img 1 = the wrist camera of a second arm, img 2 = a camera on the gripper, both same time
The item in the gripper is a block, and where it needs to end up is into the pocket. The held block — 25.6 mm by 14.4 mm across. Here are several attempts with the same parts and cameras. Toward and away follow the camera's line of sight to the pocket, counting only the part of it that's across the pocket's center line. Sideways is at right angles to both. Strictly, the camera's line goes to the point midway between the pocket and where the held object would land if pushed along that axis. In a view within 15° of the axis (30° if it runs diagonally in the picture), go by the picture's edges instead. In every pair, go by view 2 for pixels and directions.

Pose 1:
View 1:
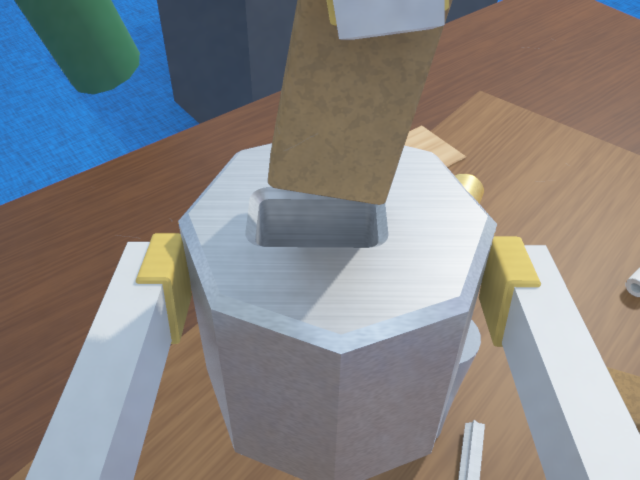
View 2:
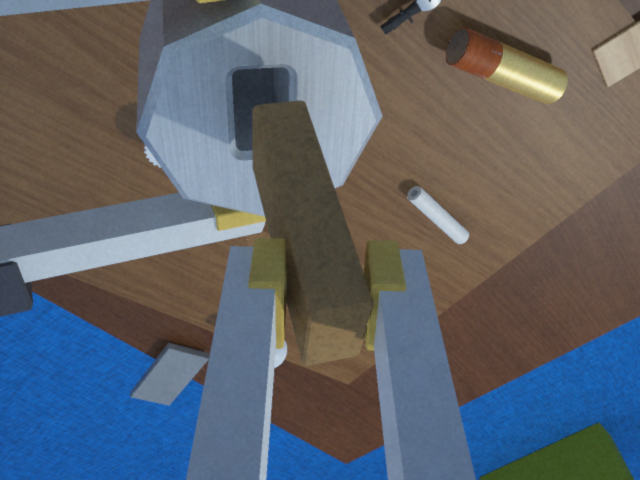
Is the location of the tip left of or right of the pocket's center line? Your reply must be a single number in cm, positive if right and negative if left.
0.29

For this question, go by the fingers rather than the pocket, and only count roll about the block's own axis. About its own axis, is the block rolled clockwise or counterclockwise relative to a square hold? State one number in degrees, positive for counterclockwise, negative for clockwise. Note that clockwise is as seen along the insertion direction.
-3

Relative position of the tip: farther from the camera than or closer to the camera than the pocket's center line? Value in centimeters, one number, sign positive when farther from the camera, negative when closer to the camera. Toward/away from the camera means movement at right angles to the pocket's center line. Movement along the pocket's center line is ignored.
0.25

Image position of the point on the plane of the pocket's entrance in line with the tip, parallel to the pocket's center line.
(273, 120)

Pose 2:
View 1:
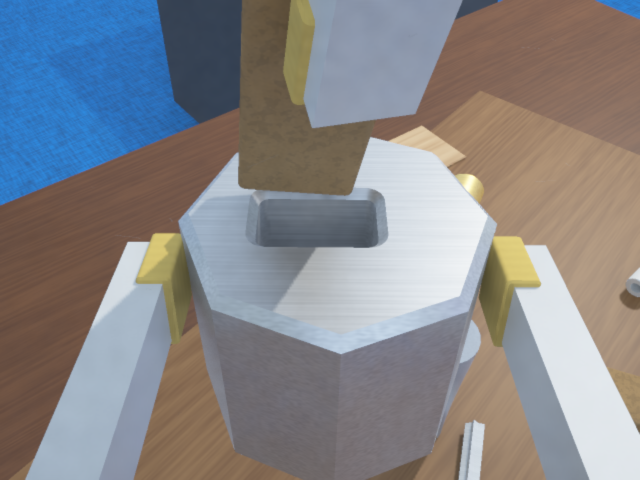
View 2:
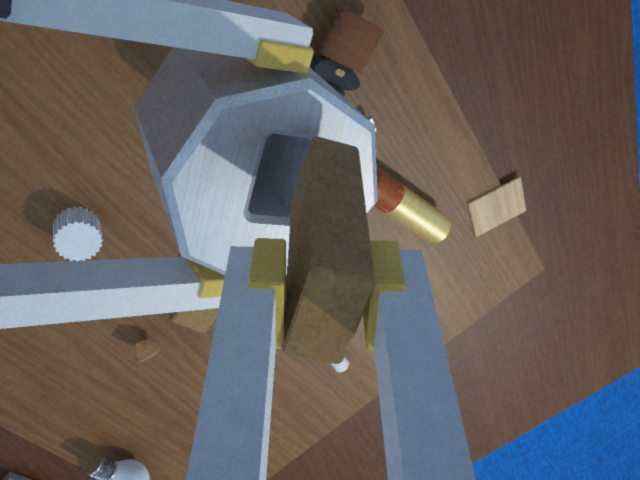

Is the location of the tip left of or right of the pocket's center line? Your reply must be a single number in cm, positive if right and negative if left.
1.01

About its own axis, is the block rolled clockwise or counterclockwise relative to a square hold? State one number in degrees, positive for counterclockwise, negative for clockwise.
-15

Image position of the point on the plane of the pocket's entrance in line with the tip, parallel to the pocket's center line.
(316, 169)
